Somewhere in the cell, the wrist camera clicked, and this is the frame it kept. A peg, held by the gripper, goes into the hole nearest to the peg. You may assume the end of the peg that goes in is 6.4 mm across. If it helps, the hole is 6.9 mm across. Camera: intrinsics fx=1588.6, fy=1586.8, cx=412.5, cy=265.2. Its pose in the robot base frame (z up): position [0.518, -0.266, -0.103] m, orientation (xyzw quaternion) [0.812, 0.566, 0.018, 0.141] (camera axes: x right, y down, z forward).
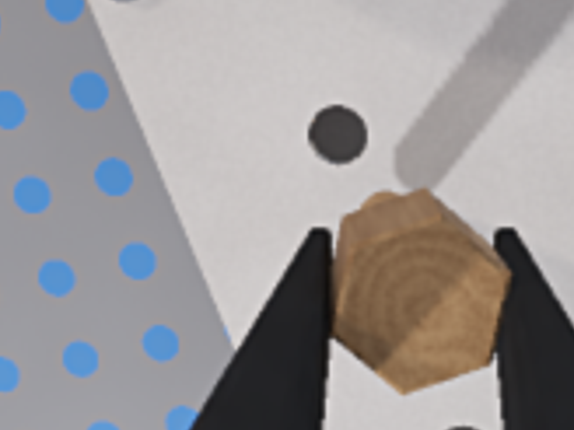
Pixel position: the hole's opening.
(337, 135)

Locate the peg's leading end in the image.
(385, 218)

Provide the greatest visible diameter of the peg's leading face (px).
44 px

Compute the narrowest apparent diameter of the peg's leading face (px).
43 px

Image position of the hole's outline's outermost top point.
(337, 105)

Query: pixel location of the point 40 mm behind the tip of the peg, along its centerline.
(420, 302)

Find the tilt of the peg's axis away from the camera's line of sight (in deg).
11°

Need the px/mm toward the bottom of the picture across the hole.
8.8

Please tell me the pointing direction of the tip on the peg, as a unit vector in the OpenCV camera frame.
[-0.09, -0.21, 0.97]

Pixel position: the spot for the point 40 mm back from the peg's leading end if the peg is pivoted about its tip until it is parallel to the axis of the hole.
(317, 321)

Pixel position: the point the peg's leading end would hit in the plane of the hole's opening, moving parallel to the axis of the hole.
(391, 208)

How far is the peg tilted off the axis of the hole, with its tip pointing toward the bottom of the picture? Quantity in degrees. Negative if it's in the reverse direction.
2

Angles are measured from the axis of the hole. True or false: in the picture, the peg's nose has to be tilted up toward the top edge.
True

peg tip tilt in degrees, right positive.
-13

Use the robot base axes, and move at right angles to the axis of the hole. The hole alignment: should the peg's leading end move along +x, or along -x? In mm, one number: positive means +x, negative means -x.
-9.9

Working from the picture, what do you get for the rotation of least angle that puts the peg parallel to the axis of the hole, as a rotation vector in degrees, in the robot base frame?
[13, -2, 0]

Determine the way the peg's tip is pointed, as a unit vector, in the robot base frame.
[-0.04, -0.22, -0.97]

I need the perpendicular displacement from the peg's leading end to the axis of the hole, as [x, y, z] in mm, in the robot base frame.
[-9.9, -2.7, 0.0]

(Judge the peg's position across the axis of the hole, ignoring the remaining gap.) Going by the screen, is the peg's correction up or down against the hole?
The correction is up on the screen.

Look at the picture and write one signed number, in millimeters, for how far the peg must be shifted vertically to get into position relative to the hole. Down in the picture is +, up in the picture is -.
-8.3 mm
